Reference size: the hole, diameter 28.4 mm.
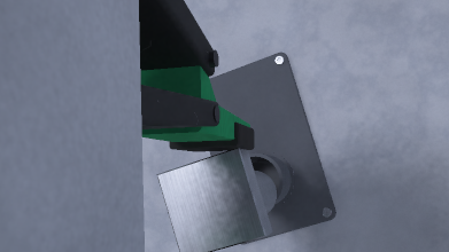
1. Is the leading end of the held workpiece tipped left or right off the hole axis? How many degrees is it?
0 degrees

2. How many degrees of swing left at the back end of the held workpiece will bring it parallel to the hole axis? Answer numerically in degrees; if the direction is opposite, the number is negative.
0

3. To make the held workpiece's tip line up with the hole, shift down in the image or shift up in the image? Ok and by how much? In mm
Up, 6.1 mm
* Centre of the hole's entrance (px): (254, 181)
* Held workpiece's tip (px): (253, 194)
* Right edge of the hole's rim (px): (279, 181)
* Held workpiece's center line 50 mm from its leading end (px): (226, 200)
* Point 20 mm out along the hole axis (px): (246, 182)
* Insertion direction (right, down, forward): [0.22, -0.02, 0.98]
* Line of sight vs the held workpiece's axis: 13 degrees
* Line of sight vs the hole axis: 13 degrees
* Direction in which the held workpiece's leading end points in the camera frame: [0.22, -0.02, 0.98]
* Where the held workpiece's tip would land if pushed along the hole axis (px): (260, 192)
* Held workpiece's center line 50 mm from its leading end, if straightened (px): (226, 200)
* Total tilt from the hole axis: 0 degrees
